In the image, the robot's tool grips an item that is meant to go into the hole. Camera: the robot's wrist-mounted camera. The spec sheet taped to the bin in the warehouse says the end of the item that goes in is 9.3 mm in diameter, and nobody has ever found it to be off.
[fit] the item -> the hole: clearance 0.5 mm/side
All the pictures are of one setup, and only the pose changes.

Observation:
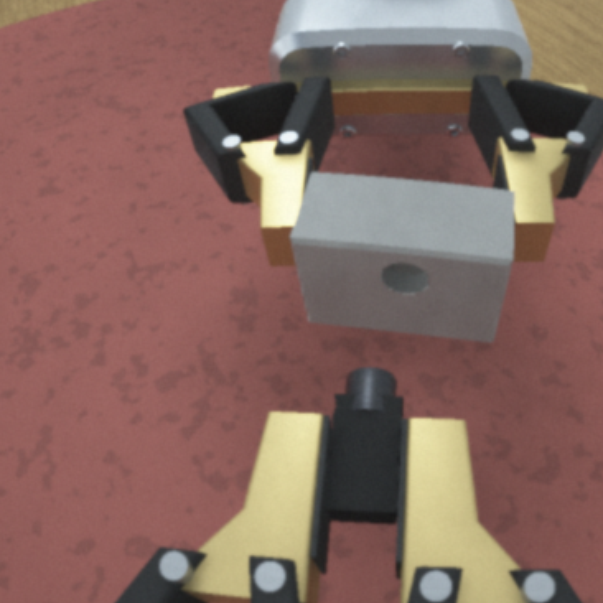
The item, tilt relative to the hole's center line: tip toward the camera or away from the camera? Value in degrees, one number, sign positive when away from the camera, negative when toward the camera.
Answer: 0.9
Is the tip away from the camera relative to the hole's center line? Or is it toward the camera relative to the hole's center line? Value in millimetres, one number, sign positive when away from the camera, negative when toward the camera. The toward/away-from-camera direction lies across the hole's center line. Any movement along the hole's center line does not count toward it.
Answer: -4.4

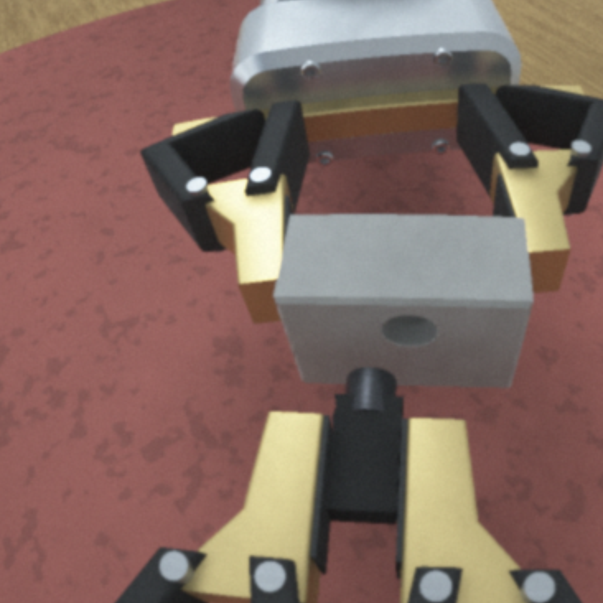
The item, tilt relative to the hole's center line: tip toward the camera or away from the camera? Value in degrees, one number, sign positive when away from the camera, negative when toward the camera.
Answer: 0.0
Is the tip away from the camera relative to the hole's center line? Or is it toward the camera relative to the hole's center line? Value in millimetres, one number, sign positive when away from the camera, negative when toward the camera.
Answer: 3.4

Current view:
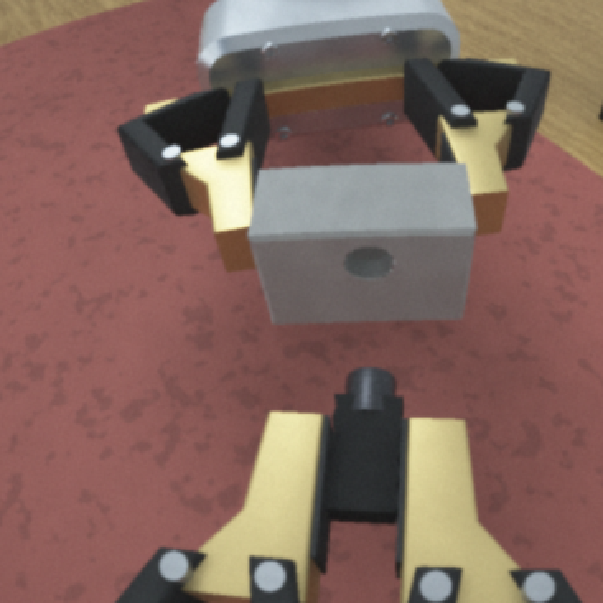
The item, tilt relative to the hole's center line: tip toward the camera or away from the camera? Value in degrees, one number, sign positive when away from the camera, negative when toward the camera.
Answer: -0.7
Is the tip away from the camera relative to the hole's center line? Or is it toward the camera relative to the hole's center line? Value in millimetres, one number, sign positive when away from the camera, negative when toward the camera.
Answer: -0.4

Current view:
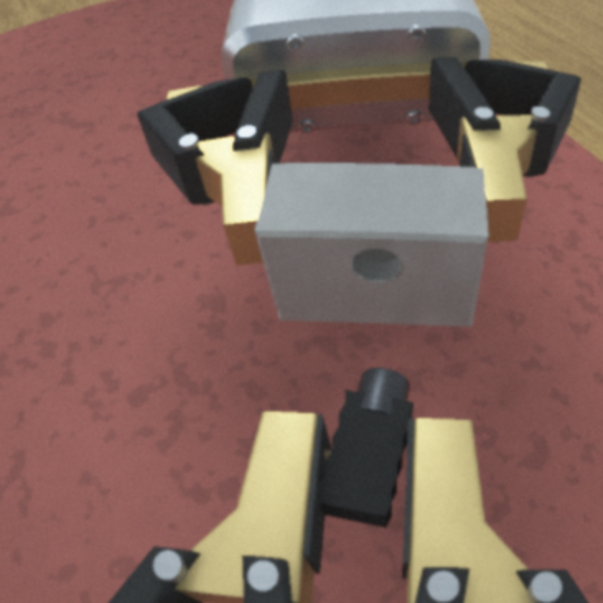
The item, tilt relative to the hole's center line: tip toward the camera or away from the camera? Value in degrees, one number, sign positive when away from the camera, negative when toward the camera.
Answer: -0.8
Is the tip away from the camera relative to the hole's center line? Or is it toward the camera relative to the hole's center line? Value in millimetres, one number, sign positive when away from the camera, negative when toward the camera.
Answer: 0.7

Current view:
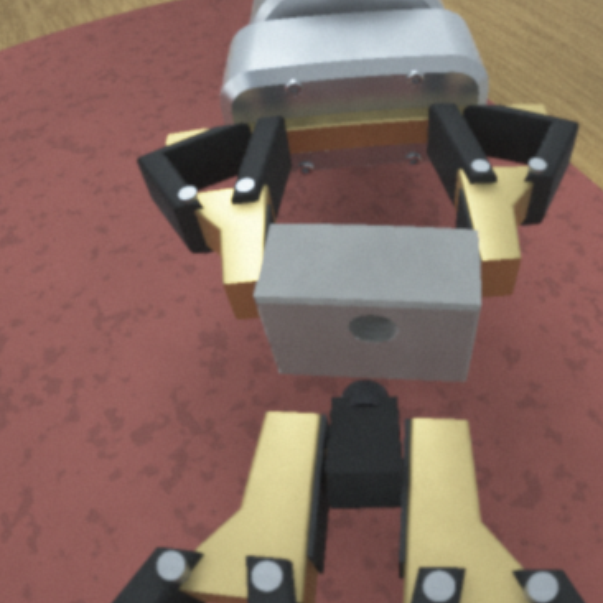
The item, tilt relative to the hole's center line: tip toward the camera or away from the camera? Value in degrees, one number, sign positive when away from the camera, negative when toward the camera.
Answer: 30.3
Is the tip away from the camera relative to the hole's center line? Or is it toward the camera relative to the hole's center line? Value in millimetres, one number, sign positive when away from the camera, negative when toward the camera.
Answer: -3.6

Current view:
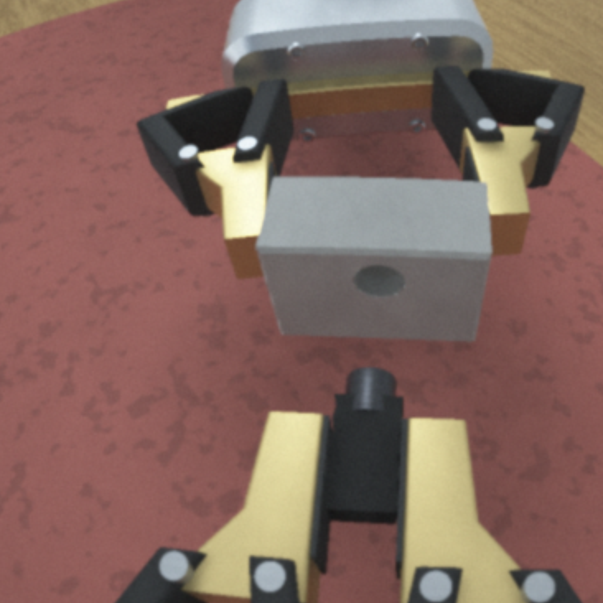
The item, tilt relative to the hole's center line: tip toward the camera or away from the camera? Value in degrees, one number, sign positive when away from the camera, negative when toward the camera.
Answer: 0.0
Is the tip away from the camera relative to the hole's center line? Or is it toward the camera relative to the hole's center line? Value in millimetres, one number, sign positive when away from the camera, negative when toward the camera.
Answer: 0.0

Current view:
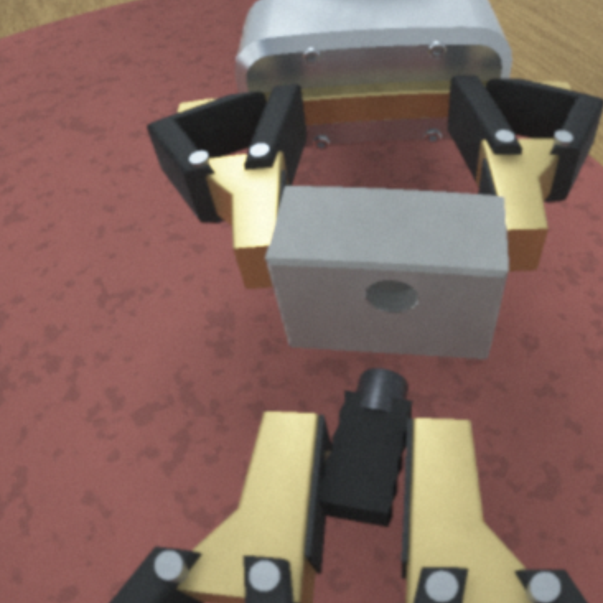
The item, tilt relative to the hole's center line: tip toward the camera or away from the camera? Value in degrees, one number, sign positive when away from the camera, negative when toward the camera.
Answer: 1.7
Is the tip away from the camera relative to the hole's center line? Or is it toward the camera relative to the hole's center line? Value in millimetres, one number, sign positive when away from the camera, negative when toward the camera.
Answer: 1.6
